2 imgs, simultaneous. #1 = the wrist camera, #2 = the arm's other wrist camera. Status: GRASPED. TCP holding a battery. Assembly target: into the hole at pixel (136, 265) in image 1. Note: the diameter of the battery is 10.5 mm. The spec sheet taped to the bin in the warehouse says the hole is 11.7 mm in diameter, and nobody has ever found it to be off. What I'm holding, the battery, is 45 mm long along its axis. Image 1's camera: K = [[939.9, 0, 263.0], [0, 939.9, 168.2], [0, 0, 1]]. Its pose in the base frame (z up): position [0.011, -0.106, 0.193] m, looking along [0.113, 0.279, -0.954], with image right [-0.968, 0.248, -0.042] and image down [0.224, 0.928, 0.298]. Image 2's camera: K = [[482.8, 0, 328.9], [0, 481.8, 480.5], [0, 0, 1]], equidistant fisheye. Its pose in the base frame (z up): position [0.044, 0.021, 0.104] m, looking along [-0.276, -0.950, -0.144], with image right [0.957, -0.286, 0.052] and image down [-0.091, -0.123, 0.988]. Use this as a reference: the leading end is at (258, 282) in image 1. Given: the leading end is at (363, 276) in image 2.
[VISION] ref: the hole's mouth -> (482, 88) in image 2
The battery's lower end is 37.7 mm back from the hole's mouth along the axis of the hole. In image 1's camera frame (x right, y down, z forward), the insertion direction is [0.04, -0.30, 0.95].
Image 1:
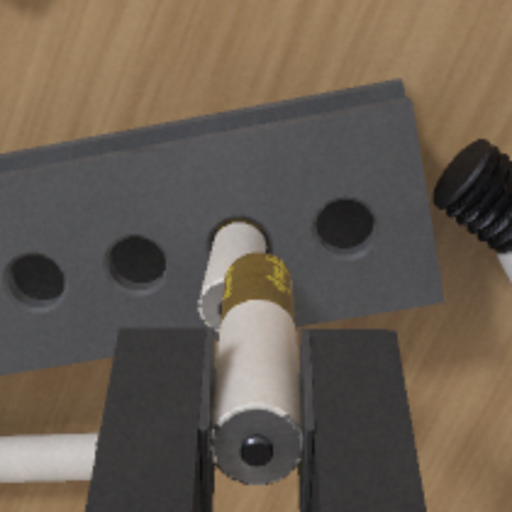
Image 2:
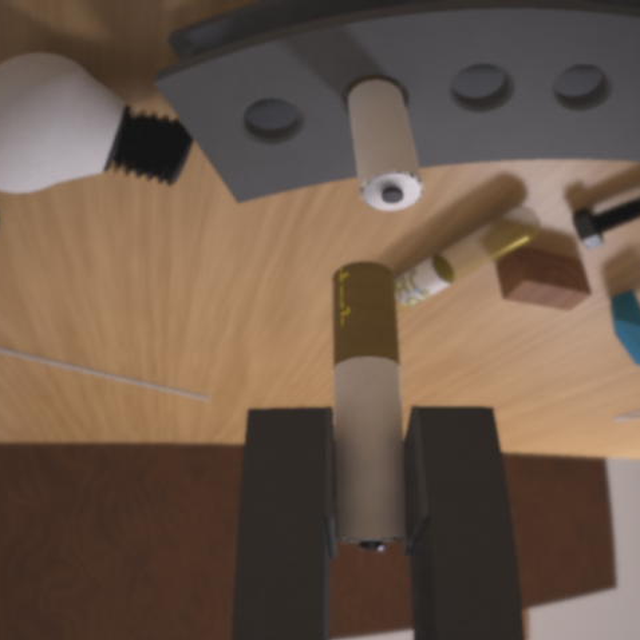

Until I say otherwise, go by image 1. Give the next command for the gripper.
Swing the battery's rear end 2 degrees left, pivoting on its leading end. Shift the battery 21 mm left and 20 mm to the far side. Then slide it straight in.
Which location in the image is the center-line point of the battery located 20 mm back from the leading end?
(257, 343)
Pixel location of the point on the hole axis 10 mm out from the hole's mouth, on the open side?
(127, 286)
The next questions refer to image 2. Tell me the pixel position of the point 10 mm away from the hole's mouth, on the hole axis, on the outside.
(494, 118)
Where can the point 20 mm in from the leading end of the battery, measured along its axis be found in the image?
(367, 385)
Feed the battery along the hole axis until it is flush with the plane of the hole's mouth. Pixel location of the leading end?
(347, 134)
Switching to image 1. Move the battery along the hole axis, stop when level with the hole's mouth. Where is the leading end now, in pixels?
(267, 201)
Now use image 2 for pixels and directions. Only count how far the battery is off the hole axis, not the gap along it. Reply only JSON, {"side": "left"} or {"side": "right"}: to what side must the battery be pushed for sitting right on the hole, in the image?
{"side": "right"}
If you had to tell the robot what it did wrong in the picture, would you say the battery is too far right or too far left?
I'd say it's too far left.
